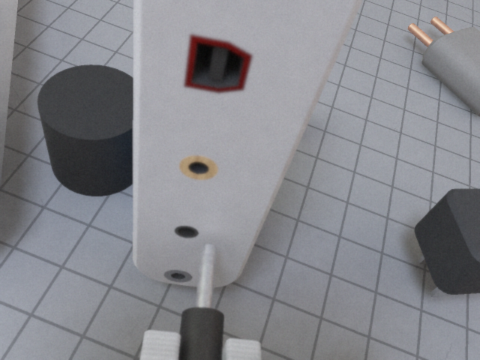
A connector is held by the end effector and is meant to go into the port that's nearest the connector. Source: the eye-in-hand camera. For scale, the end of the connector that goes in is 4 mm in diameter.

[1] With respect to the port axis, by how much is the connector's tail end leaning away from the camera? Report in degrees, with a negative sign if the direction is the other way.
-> -1

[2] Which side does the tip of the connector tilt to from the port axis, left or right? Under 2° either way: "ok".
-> ok

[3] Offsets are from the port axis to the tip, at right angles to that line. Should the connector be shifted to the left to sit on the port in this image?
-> Yes

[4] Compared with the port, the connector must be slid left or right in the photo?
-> Left

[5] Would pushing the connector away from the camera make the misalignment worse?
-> Yes

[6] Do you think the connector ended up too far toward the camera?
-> No
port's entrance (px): (186, 231)
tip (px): (209, 246)
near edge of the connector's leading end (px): (209, 243)
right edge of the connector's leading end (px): (214, 246)
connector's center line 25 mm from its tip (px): (200, 346)
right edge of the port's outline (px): (195, 232)
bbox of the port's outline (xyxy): [177, 227, 195, 236]
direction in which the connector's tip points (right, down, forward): [0.04, -0.79, 0.62]
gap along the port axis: 1.6 mm
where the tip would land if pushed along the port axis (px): (209, 240)
